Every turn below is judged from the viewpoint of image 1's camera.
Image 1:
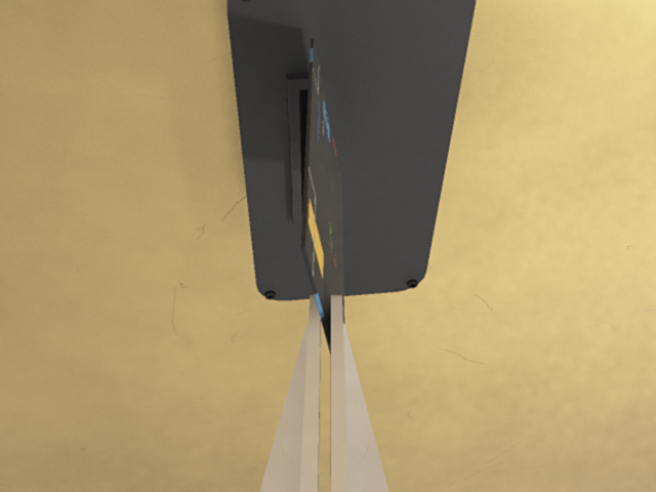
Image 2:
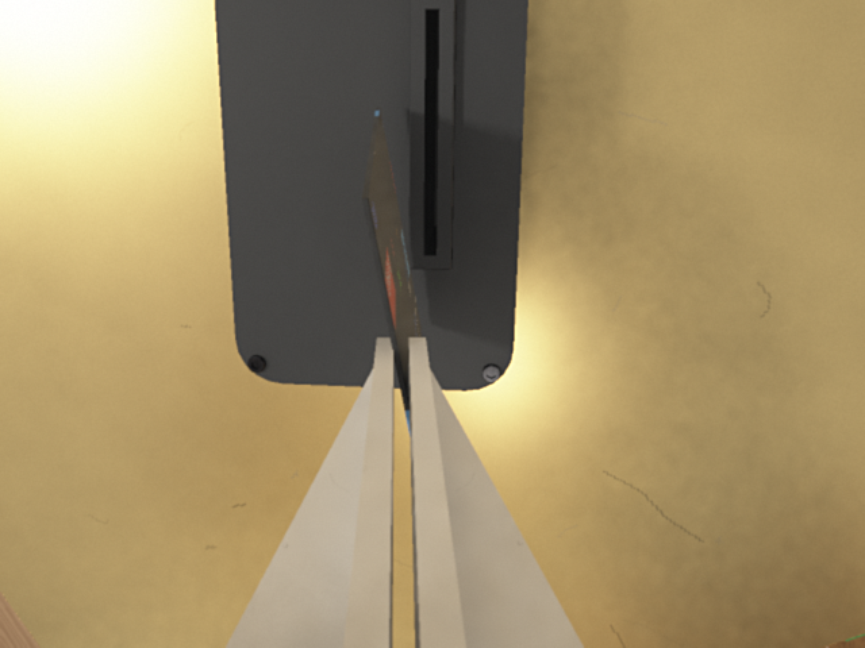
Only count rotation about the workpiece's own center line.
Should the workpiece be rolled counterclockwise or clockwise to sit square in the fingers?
clockwise
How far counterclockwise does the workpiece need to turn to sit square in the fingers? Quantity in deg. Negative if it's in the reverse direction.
-10.0
